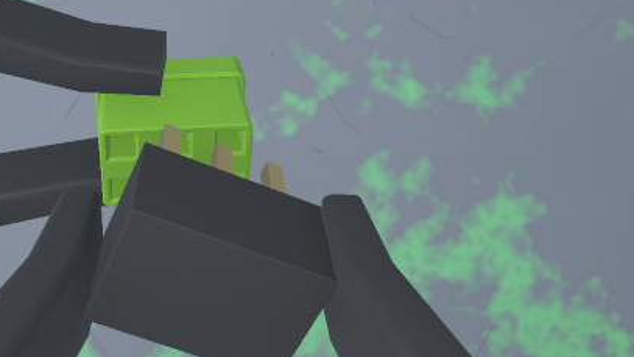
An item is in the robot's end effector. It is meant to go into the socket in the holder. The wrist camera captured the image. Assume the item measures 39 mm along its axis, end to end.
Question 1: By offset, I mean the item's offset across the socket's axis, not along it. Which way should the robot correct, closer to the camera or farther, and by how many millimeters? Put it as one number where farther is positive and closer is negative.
-1 mm
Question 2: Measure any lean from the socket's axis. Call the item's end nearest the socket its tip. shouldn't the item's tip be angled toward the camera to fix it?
yes
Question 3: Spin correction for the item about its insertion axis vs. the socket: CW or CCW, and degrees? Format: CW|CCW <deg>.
CCW 22
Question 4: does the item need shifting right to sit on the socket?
no
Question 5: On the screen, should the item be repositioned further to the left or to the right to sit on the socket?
It should be repositioned further to the left.
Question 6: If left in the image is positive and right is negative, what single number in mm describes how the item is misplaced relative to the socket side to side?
-7 mm
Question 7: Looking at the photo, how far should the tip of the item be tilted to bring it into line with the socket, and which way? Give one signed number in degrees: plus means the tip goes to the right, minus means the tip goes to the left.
-6°
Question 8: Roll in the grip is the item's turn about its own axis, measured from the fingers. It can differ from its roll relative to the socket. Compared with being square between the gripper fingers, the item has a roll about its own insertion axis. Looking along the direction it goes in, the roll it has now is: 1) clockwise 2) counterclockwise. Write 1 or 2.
1
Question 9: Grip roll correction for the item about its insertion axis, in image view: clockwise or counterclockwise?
counterclockwise
